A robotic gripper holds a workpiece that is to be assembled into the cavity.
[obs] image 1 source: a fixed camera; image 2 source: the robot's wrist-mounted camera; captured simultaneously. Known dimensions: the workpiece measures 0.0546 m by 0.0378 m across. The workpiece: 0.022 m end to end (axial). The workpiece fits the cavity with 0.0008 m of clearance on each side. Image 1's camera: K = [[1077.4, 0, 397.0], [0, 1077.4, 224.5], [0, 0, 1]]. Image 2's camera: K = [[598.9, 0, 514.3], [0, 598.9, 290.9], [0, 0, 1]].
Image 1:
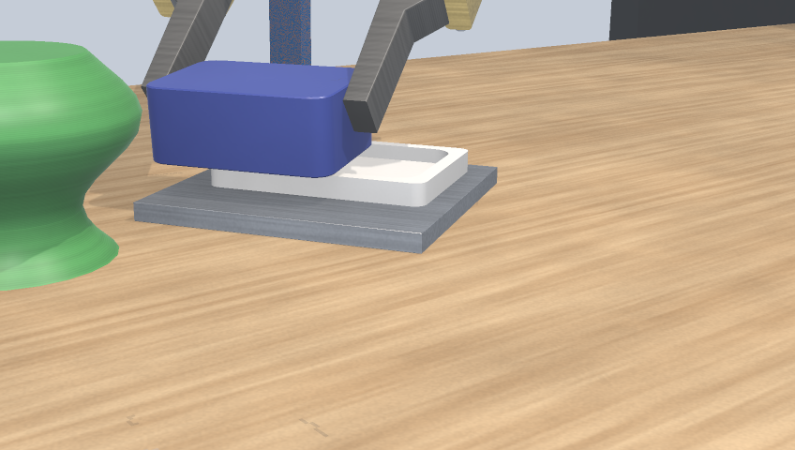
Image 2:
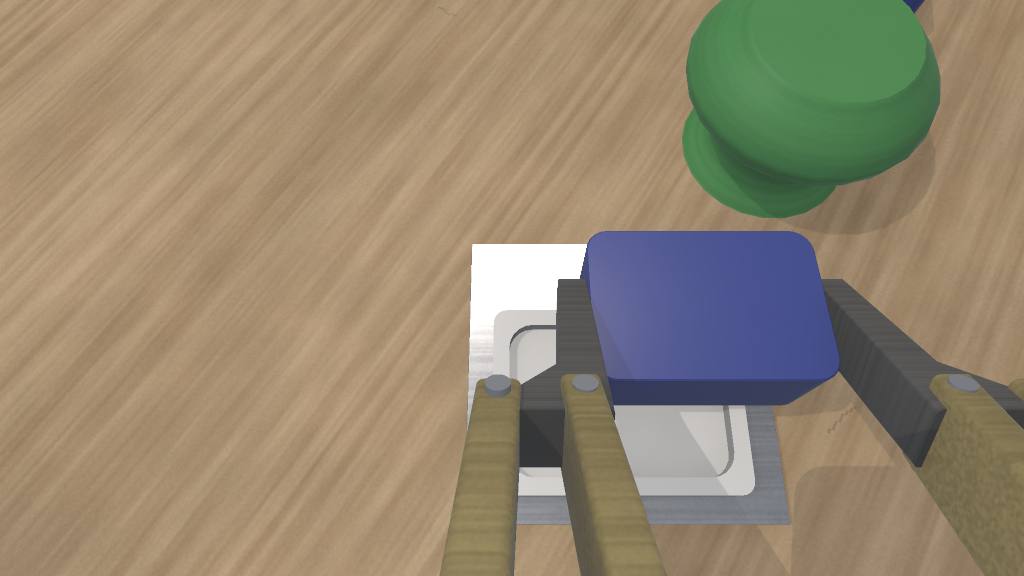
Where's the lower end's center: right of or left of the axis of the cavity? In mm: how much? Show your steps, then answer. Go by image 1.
Lower end at (264, 152), cavity at (343, 156)
Gap along the axis ≈ 3.0 mm
Pushed straight in, it lands at (264, 162)
Its miss has a component of 78.5 px left
Scale that way ≈ 3.46 px/mm
Offset = 78.5 / 3.46 = 22.7 mm
Final answer: 22.7 mm left

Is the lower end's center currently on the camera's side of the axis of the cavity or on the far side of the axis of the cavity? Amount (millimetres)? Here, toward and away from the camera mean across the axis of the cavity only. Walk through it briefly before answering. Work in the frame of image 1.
Image 1: lower end at (264, 152), cavity at (343, 156)
Image 2: lower end at (684, 334), cavity at (618, 397)
Let g be the gap along the axis, d the offset away from image 1's camera, and s the offset to the right in image 1
s ≈ -22.7 mm
In image 1 it looks 1.1 mm out along the axis: 0.98 g + 0.22 d + 0.01 s = 1.1
In image 2 it looks 2.5 mm across the axis (right is positive): 0.91 d - 0.41 s = 2.5
Solving: g = 3.0 mm, d = -7.5 mm
Final answer: 7.5 mm to the camera's side

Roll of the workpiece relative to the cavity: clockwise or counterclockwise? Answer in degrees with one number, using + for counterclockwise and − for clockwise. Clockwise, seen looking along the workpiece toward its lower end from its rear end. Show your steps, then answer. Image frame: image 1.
Across its lower end, its midline runs from (179, 145) to (354, 160)
Matched to the cavity, that would run from (179, 145) to (354, 160)
So it's rolled about 0°
Final answer: 0

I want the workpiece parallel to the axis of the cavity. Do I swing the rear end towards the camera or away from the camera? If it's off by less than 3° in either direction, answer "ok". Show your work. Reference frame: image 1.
Lower end at (264, 152)
20 mm back along its center line: (260, 83)
If it were straight, that would be at (262, 82)
The difference has a component of 0.8 px towards the camera
At about 0.56 px/mm, that's 0.8 / 0.56 = 1.4 mm
Its rear end leans asin(1.4 / 20) = 4° that way, so its lower end points away from the camera
Final answer: away
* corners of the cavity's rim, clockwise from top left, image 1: (226, 162), (284, 136), (453, 150), (413, 179)
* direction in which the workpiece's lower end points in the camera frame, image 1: [0.02, 0.94, 0.35]
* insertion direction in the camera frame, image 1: [-0.01, 0.96, 0.28]
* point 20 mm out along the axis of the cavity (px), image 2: (632, 381)
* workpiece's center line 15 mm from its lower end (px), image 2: (700, 312)
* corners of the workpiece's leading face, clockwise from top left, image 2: (576, 270), (775, 270), (802, 405), (583, 405)
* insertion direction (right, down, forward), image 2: [0.00, 0.35, 0.94]
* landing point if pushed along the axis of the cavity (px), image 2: (681, 337)

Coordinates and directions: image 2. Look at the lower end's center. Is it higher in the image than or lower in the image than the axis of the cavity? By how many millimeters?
16.0 mm higher
